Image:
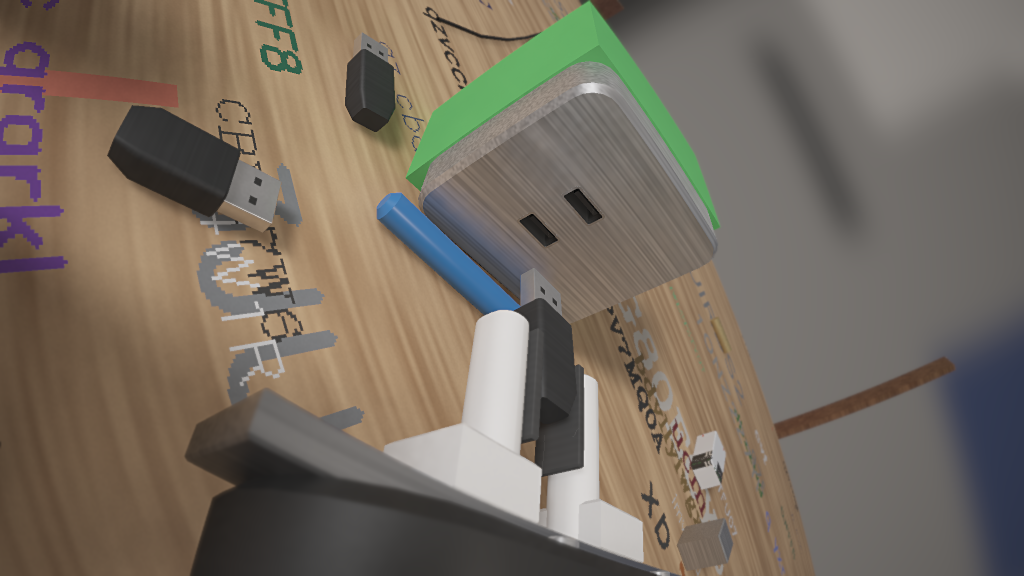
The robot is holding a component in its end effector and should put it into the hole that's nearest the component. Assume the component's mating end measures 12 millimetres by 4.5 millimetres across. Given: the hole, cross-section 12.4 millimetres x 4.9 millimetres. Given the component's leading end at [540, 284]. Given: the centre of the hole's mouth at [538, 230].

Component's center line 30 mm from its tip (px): [544, 379]
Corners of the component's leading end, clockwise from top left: [520, 274], [534, 266], [560, 293], [547, 300]
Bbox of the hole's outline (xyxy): [518, 213, 558, 247]
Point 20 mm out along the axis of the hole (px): [535, 281]
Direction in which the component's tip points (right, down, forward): [0.02, -0.70, 0.71]
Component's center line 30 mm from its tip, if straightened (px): [535, 383]
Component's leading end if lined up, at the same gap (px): [536, 280]
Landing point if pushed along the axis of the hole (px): [543, 234]

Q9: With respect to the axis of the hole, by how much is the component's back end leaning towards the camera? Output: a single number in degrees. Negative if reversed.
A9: 3

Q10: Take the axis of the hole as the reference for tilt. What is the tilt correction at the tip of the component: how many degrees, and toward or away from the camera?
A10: 3° toward the camera

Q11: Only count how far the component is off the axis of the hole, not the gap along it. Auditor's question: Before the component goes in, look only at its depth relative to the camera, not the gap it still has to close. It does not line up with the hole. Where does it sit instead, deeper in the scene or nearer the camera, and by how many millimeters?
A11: Deeper in the scene, 1.4 mm

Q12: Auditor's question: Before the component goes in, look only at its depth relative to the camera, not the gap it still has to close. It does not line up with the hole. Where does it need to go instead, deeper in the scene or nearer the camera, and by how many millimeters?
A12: Nearer the camera, 1.4 mm

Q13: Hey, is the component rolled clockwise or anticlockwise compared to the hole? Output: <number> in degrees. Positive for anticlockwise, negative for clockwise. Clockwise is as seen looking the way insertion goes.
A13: -1
